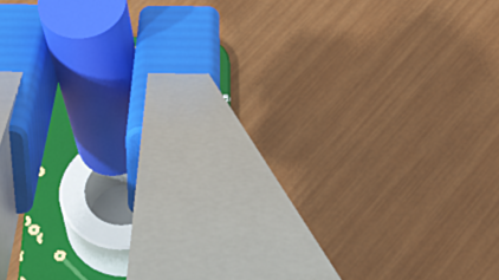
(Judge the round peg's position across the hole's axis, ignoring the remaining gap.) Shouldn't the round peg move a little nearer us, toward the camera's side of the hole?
No

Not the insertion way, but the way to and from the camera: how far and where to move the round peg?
2.9 mm farther from the camera

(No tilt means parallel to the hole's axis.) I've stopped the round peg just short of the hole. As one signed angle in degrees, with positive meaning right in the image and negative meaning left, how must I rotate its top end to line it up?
3°

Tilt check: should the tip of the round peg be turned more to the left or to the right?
left
